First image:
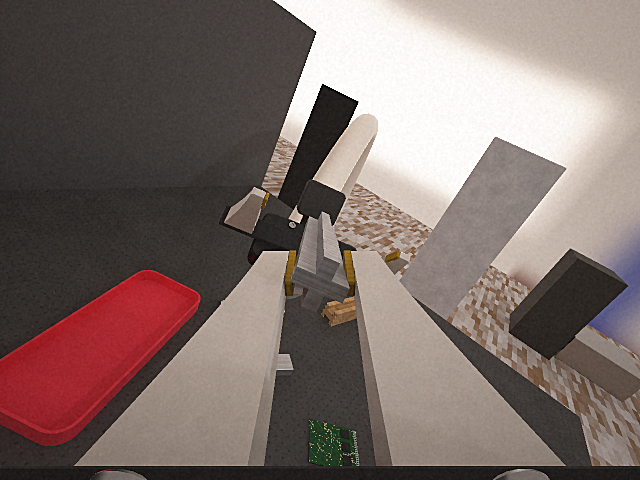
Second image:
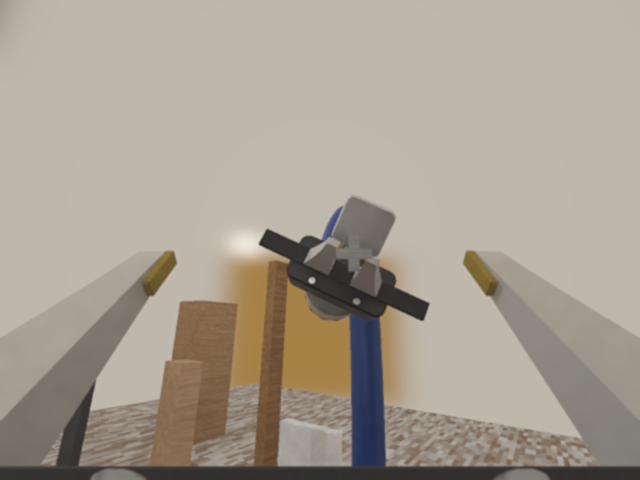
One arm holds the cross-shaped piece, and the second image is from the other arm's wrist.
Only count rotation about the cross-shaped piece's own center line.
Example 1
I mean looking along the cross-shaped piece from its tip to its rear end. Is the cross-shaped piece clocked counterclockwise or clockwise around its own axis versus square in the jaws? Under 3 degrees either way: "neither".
Counterclockwise
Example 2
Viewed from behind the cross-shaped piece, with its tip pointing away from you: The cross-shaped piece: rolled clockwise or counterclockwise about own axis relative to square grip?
Clockwise
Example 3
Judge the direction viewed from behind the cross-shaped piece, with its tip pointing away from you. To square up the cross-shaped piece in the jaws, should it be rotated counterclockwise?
Yes
